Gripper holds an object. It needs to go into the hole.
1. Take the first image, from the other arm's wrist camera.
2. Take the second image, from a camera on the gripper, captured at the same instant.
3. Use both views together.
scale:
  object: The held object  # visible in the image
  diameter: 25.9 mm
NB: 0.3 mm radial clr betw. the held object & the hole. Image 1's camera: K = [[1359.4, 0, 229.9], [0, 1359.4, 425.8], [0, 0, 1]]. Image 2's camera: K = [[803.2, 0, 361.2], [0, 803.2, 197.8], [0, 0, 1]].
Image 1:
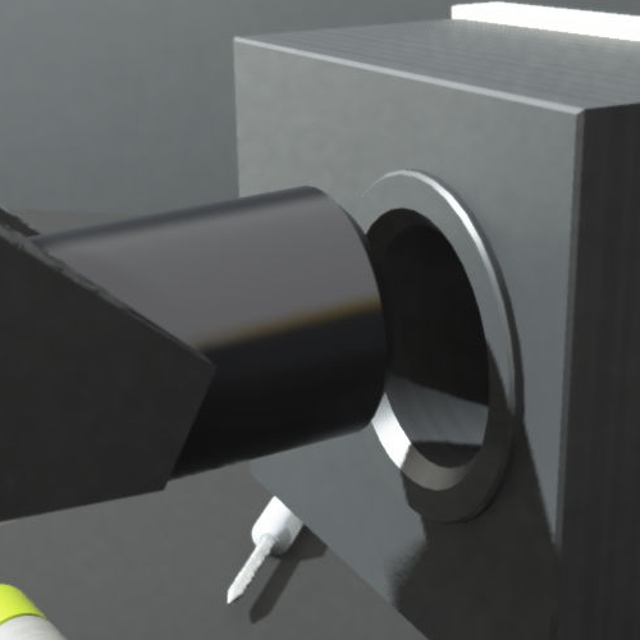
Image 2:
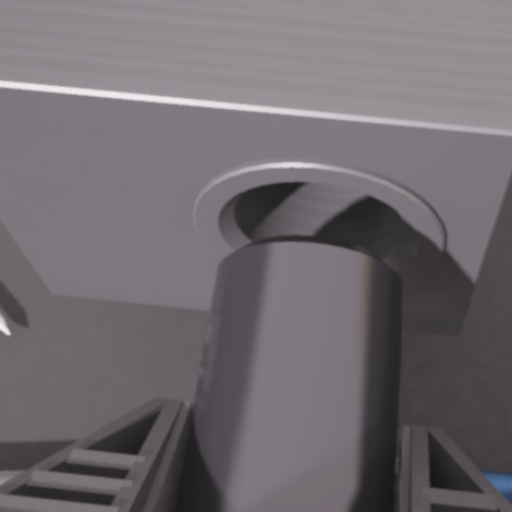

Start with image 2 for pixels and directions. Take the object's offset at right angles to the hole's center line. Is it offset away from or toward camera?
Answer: Toward

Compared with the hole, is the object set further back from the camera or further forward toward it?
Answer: Further forward

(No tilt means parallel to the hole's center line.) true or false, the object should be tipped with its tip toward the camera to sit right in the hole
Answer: false

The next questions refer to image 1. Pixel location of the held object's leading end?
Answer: [340, 307]

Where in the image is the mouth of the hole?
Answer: [413, 350]

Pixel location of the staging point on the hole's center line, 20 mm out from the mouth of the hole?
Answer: [240, 380]

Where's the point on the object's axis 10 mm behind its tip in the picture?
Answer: [252, 327]

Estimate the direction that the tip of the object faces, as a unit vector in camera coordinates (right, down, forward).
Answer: [0.91, -0.23, 0.34]

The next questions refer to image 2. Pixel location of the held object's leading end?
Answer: [311, 270]

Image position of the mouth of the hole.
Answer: [318, 237]

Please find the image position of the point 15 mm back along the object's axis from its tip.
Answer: [300, 376]

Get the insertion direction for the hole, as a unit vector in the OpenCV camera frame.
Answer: [0.10, -0.84, 0.53]

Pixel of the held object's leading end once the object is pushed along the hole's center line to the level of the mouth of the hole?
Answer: [319, 217]

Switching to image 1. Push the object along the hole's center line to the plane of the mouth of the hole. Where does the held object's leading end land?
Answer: [415, 295]

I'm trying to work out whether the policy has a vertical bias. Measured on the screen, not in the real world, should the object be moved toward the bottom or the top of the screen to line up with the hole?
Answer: Bottom

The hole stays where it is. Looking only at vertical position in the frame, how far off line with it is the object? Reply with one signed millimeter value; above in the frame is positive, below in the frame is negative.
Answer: +5.7 mm
